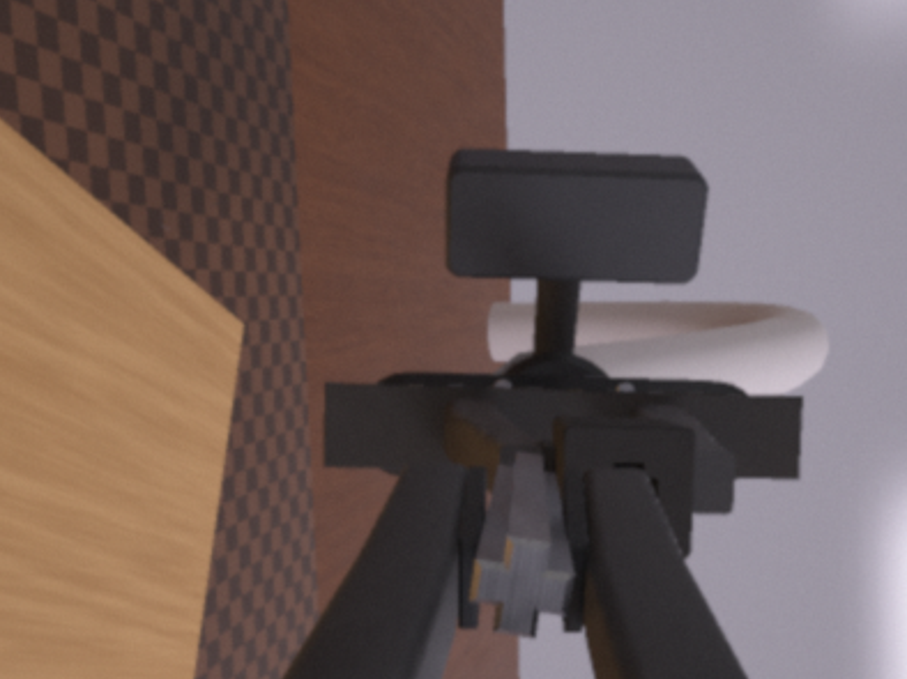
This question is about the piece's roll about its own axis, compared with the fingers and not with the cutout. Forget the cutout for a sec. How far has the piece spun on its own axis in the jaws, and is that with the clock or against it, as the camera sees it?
7 degrees with the clock

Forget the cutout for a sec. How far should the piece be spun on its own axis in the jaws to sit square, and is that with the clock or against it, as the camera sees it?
7 degrees against the clock

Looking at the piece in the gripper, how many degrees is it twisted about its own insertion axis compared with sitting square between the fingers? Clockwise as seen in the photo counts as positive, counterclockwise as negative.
7°

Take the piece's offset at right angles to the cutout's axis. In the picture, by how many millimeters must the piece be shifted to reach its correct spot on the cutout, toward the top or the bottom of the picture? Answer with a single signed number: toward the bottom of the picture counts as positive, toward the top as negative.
+2.8 mm

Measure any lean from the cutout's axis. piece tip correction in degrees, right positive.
-2

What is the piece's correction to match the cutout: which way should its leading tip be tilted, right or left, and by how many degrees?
Left, 2 degrees

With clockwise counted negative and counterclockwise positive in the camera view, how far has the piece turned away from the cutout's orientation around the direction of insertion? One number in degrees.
-7°

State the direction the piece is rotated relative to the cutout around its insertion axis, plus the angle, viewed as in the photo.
clockwise, 7°

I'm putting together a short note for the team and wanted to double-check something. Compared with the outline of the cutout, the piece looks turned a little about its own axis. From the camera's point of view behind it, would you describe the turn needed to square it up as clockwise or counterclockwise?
Counterclockwise

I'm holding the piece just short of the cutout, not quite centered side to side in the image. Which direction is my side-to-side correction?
Rightward.

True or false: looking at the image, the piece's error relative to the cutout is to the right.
False

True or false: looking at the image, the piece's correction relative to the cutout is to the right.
True
